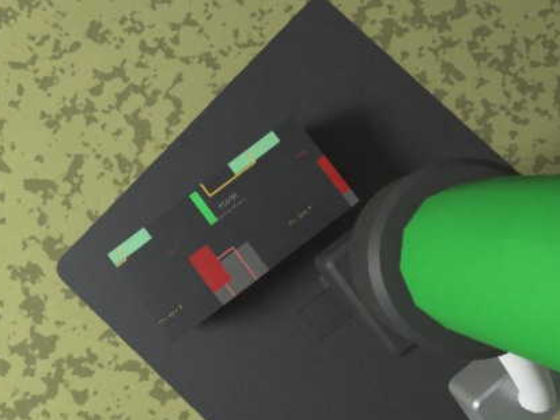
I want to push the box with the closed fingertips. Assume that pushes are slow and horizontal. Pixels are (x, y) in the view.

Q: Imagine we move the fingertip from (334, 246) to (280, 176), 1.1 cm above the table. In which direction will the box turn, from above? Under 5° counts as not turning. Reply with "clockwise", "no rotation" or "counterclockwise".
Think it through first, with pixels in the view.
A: In the view, it goes mostly up.
The center of mass is at (235, 229).
The push's line passes right of the center of mass.
Pushing up, right of the center of mass, turns it counterclockwise.
Answer: counterclockwise
